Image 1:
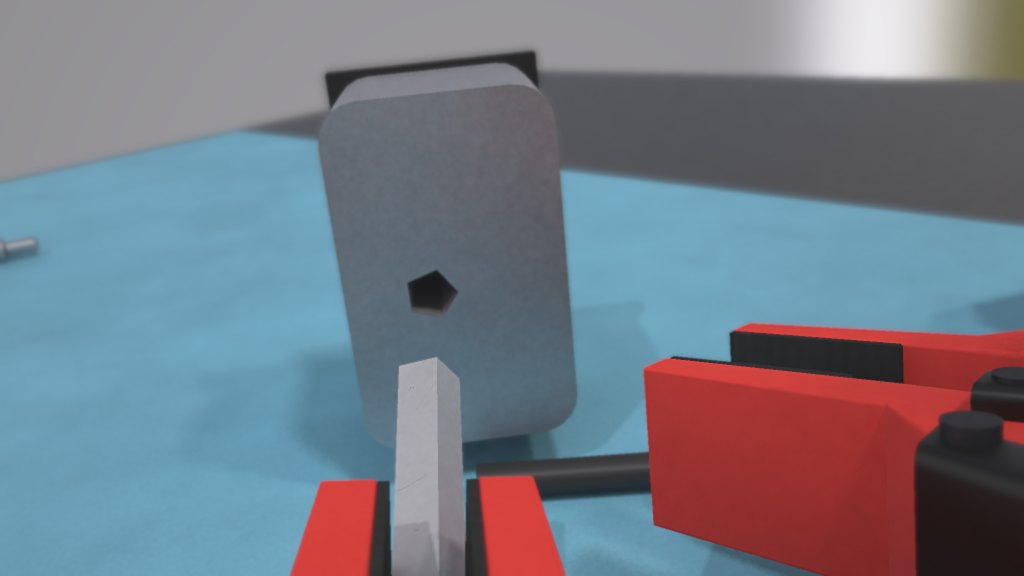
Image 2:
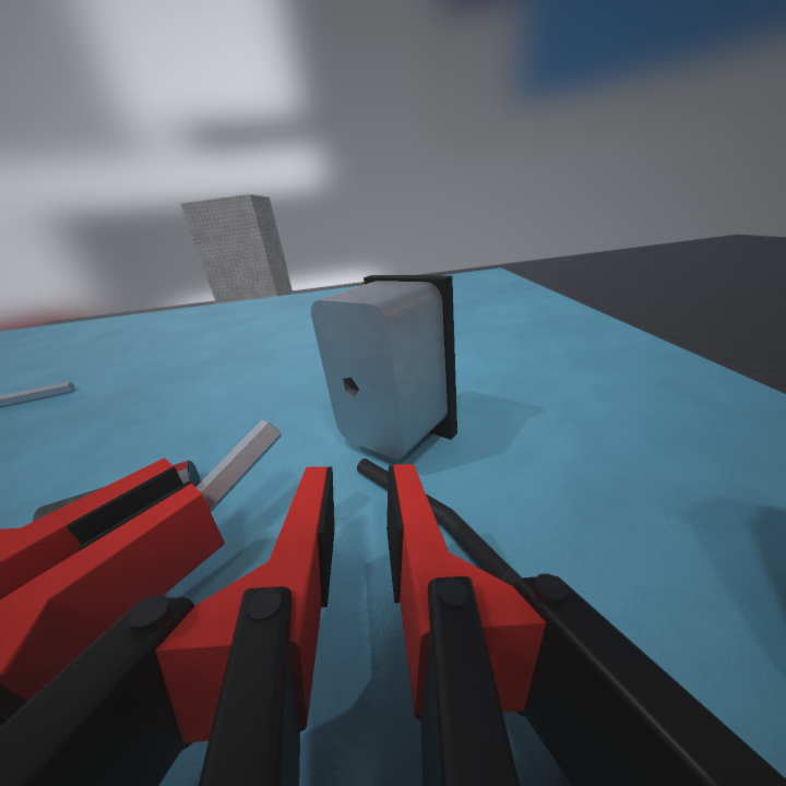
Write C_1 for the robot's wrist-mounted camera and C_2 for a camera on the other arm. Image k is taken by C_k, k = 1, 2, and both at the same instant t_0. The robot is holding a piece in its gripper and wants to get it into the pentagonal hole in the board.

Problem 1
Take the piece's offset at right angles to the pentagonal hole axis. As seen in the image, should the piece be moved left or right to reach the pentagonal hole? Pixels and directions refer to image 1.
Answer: Right

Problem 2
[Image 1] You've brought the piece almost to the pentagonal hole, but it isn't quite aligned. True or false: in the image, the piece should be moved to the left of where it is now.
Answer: False

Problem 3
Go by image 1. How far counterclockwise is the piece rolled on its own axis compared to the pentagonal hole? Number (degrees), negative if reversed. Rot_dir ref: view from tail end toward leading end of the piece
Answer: -7

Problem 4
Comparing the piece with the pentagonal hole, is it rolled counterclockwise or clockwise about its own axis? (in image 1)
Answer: clockwise

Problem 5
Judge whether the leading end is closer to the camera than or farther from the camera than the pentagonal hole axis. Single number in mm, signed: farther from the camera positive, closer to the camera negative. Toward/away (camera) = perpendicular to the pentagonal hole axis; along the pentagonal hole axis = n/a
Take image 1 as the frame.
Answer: -1

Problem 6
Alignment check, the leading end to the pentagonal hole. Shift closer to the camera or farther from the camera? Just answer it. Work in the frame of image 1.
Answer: farther

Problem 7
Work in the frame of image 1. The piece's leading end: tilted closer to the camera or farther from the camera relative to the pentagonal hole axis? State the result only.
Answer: closer

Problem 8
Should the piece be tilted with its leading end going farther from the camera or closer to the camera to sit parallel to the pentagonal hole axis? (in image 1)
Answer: farther
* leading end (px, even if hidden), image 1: (426, 376)
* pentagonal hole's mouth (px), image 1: (431, 295)
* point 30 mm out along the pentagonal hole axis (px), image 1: (432, 373)
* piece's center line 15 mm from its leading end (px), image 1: (426, 472)
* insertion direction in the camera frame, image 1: [-0.09, -0.34, 0.94]
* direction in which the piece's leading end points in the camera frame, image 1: [-0.07, -0.66, 0.75]
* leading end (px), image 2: (273, 427)
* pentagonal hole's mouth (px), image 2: (350, 386)
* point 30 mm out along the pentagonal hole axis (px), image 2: (286, 425)
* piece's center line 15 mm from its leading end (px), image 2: (237, 465)
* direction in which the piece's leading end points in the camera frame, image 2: [0.57, -0.71, 0.42]
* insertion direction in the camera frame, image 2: [0.62, -0.43, 0.66]
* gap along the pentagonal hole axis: 34 mm
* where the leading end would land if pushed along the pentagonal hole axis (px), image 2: (348, 382)
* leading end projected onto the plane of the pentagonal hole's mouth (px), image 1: (426, 287)

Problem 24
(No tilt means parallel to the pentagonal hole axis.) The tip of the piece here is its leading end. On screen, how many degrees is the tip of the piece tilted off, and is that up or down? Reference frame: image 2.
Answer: 16°, up
